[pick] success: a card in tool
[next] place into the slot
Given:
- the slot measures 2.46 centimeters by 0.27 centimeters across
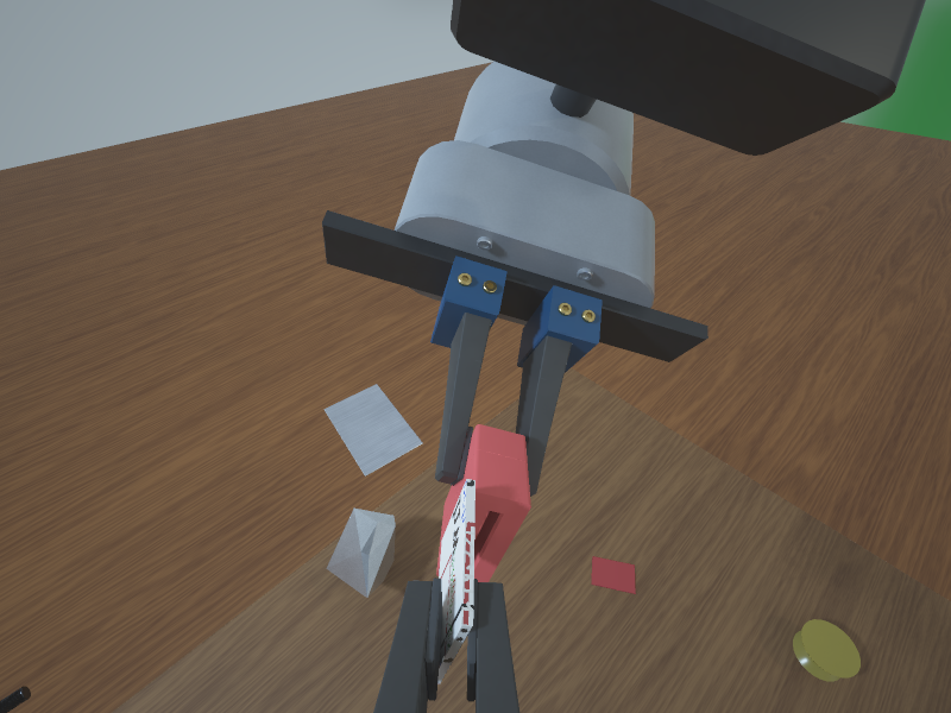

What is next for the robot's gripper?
Move the card 6.1 mm right and 12.3 mm away from the camera. Then slide it straight in.
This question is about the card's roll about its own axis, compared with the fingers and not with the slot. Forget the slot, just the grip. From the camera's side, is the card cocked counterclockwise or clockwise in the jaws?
clockwise
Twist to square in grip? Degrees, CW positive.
-15°
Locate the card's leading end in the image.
(457, 511)
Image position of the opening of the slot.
(480, 543)
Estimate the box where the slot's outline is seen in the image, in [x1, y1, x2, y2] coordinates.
[462, 512, 500, 570]
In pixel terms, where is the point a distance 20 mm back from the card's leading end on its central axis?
(453, 592)
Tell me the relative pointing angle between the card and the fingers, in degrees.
4
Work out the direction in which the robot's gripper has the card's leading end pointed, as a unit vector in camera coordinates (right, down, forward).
[0.01, -0.55, 0.84]
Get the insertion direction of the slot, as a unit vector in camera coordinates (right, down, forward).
[0.04, -0.54, 0.84]
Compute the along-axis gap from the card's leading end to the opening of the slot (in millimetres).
0.2
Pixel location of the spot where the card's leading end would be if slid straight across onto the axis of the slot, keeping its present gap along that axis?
(480, 543)
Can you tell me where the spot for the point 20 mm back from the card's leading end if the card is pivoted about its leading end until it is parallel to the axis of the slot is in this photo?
(451, 592)
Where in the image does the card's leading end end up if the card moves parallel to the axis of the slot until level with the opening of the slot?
(457, 510)
